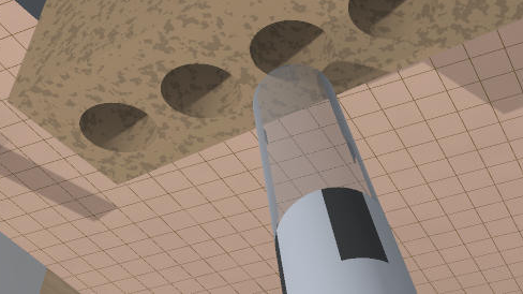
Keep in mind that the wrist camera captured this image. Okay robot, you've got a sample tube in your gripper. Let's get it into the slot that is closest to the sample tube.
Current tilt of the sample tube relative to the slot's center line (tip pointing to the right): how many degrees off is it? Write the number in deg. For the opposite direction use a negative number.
-7
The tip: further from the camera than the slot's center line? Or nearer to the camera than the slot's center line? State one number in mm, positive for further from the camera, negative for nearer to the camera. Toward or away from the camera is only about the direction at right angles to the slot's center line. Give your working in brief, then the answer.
Tip at (293, 100), slot at (292, 51)
Gap along the axis ≈ 9.4 mm
Pushed straight in, it lands at (294, 63)
Its miss has a component of 11.7 px further from the camera
Scale that way ≈ 3.66 px/mm
Offset = 11.7 / 3.66 = 3.2 mm
Answer: +3.2
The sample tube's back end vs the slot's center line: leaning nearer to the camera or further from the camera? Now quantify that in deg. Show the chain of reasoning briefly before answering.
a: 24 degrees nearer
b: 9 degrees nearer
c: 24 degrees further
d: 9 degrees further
If it were straight, the sample tube would be seen about 49° from end-on
It's seen about 25° from end-on
Its back end leans 49 - 25 = 24° nearer to the camera, so its tip points further from the camera
Answer: a
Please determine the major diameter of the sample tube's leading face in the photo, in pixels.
74
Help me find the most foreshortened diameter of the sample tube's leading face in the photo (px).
67
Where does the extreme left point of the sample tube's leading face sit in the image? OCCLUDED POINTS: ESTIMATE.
(256, 100)
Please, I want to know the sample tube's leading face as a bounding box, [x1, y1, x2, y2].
[256, 65, 329, 133]
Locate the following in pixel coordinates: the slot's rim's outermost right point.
(334, 52)
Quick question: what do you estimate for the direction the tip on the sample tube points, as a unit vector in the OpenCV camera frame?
[-0.15, -0.30, 0.94]
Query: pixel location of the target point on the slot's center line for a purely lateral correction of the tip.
(290, 88)
